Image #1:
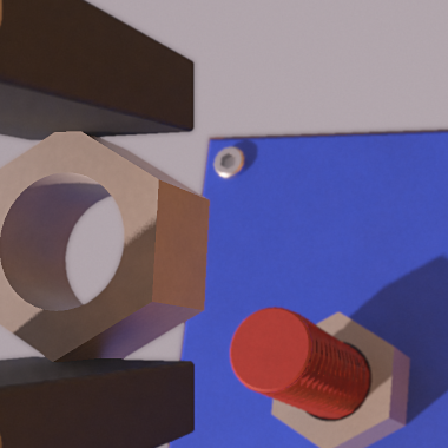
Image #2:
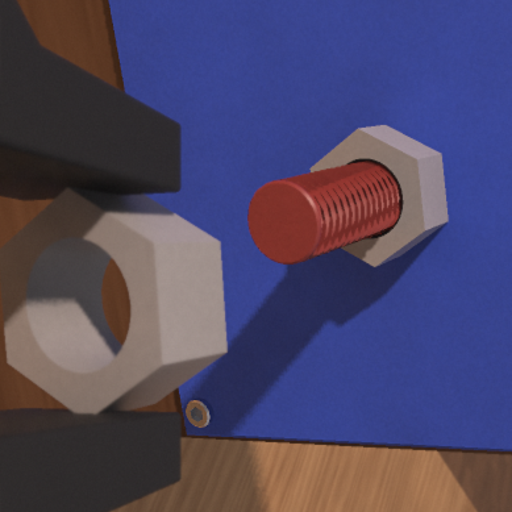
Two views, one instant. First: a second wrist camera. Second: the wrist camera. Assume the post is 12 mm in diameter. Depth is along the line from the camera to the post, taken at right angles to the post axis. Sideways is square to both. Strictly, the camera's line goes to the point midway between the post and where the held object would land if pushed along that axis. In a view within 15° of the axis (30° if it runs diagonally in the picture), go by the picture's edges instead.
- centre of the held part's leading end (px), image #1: (122,255)
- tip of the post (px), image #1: (269,348)
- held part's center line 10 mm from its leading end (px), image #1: (62,241)
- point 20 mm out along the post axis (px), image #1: (200,313)
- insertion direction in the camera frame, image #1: [0.20, 0.26, 0.94]
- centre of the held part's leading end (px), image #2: (149,298)
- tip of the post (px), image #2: (282,223)
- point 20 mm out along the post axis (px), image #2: (191,249)
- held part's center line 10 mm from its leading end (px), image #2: (78,305)
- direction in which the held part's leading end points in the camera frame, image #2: [0.39, -0.11, 0.91]
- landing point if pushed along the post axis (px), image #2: (305,245)
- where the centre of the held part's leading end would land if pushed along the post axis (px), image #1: (250,325)
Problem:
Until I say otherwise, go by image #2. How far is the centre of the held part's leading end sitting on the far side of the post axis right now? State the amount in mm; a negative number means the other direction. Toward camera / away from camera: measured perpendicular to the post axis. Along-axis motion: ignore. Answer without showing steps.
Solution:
-2.4
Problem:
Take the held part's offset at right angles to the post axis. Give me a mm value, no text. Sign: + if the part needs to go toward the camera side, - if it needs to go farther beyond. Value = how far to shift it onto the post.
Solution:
-2.4
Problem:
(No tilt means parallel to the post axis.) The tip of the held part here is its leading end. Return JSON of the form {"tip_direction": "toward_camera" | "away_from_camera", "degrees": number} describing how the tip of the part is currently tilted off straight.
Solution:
{"tip_direction": "away_from_camera", "degrees": 2}
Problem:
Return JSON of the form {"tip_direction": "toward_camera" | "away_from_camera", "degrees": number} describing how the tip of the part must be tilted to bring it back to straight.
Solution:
{"tip_direction": "toward_camera", "degrees": 2}
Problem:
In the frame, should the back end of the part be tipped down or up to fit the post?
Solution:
down
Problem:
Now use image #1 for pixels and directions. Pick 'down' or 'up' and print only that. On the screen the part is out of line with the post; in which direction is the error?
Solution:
up
